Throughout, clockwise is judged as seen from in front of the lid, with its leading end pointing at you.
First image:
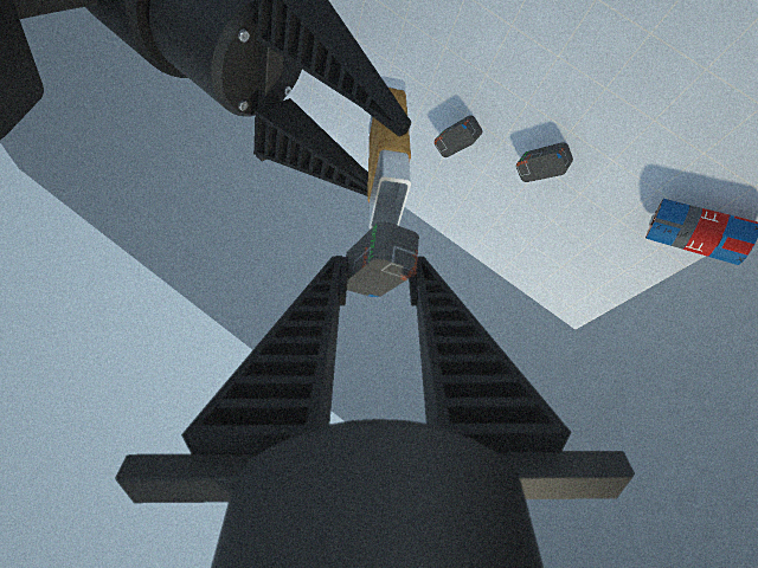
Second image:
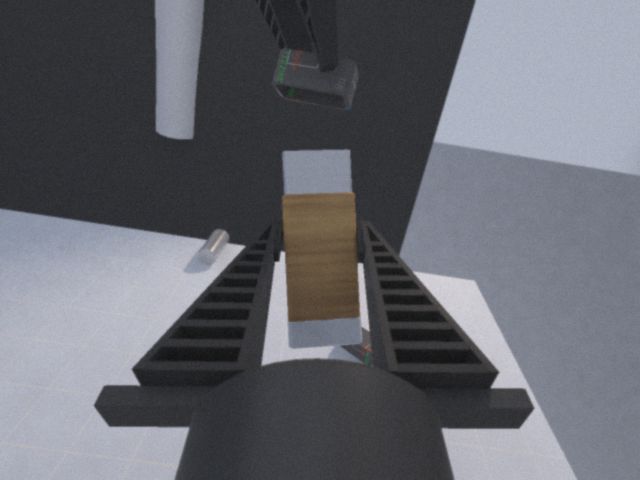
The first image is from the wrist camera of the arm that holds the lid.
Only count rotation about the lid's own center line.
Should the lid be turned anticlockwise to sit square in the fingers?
no

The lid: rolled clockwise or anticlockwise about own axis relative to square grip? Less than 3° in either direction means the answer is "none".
anticlockwise

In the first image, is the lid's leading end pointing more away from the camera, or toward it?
away
